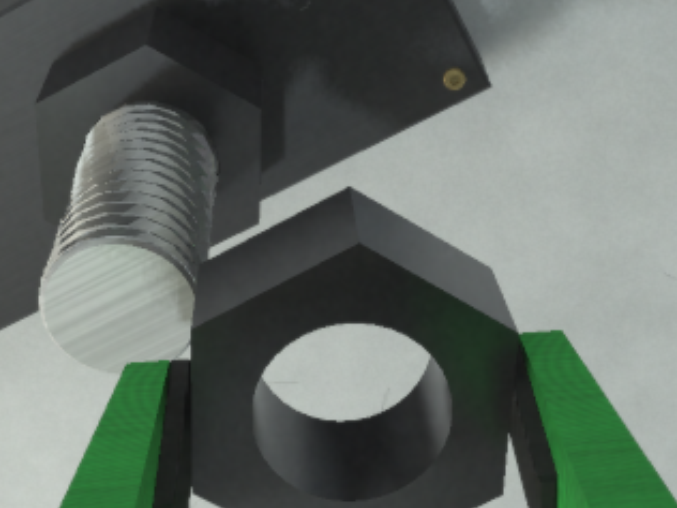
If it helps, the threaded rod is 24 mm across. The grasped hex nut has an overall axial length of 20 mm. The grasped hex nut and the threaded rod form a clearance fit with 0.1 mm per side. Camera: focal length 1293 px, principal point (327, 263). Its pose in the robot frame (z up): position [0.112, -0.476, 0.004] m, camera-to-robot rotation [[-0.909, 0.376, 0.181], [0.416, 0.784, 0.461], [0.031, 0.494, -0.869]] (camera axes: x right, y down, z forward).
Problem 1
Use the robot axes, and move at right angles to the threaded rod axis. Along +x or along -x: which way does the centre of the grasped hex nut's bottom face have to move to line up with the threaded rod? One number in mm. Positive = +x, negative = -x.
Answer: 29.2
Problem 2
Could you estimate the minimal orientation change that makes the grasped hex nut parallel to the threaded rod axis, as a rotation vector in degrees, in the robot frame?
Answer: [-7, 4, 0]
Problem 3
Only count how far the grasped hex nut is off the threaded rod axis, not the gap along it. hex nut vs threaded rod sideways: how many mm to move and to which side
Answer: 31.0 mm, left
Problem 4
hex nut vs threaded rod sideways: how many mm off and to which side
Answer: 31.0 mm, right
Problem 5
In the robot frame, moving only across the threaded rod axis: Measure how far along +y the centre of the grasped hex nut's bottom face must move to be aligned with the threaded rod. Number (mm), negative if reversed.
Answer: -11.5
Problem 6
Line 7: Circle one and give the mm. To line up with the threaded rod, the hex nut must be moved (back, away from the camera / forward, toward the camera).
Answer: Back, away from the camera, 4.6 mm
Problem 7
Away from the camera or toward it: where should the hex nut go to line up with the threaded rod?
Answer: Away from it
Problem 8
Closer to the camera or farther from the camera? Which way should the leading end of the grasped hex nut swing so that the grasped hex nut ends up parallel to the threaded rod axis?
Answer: Closer
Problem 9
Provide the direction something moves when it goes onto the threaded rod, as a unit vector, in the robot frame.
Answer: [0.00, 0.00, -1.00]
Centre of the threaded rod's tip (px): (120, 311)
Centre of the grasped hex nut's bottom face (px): (343, 341)
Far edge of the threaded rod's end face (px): (119, 373)
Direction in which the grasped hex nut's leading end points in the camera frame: [-0.04, -0.38, 0.93]
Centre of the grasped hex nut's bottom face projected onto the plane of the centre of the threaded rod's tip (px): (339, 297)
